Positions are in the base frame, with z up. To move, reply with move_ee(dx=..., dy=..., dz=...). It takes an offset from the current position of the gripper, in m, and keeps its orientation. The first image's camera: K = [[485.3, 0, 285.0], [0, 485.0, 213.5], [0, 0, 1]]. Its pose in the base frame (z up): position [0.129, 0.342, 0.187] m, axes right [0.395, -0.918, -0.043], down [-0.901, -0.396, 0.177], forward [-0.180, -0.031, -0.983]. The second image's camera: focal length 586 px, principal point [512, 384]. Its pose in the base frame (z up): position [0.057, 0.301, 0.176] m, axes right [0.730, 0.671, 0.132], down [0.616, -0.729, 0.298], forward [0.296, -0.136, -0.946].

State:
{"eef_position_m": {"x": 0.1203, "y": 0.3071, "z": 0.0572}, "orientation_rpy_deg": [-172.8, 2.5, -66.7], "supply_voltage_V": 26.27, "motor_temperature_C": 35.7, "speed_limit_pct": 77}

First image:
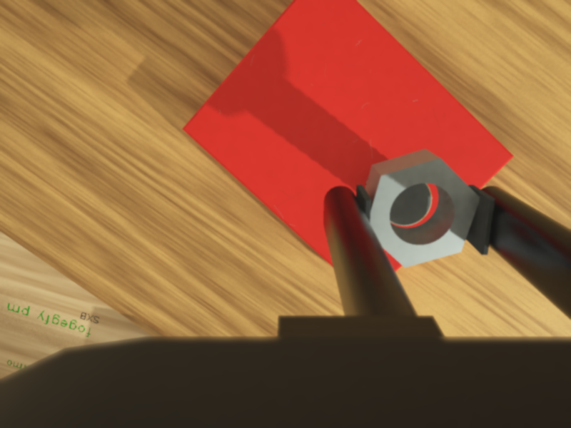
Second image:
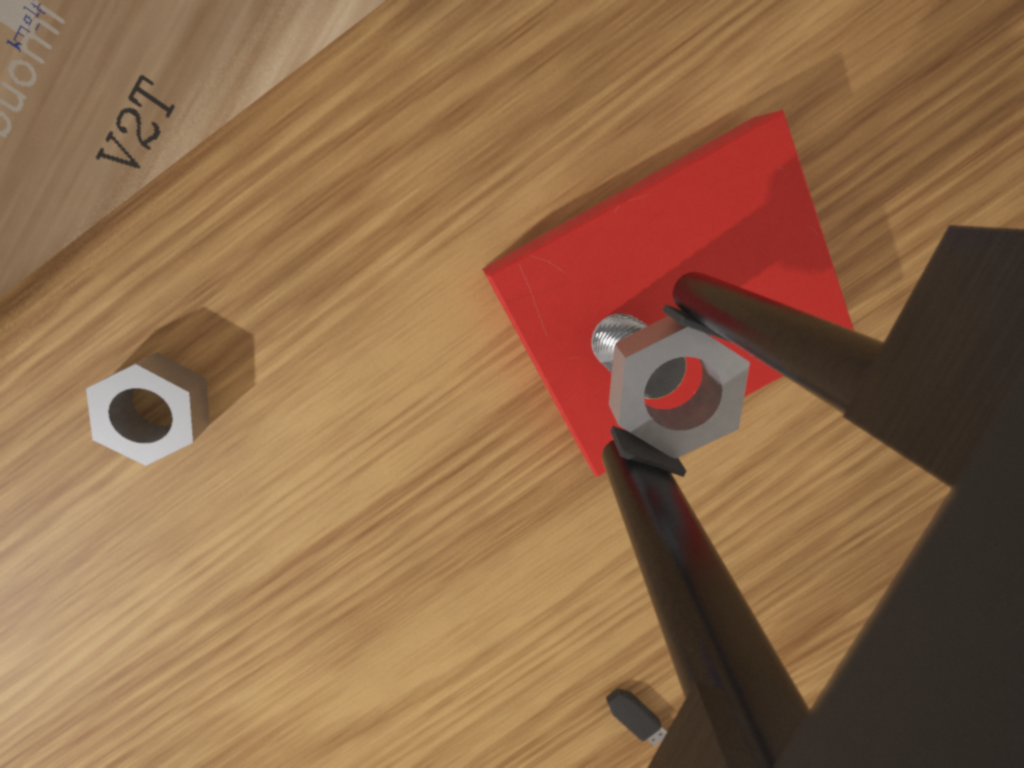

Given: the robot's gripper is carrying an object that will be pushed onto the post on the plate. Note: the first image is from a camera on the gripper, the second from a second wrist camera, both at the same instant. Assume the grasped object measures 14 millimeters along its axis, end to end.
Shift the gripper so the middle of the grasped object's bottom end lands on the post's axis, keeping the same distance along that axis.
move_ee(dx=-0.0007, dy=-0.0003, dz=0.0000)
